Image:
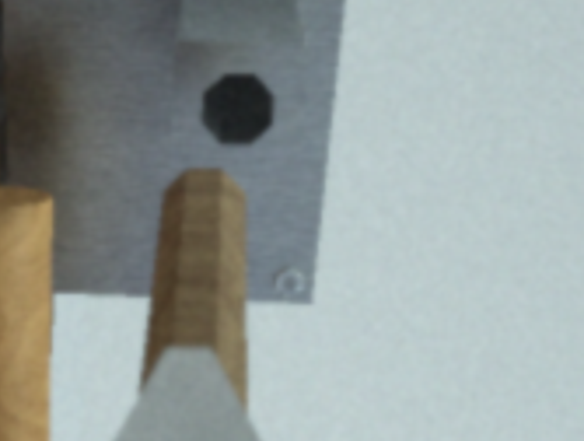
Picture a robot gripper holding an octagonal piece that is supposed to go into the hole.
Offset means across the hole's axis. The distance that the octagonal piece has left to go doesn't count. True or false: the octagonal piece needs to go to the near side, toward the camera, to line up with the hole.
True

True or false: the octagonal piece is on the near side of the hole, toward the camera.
False
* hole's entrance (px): (237, 109)
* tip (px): (204, 206)
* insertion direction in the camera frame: [0.04, -0.56, 0.83]
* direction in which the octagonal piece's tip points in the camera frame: [0.06, -0.57, 0.82]
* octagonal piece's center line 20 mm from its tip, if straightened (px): (203, 264)
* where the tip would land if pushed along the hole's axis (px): (204, 121)
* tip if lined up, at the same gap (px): (242, 194)
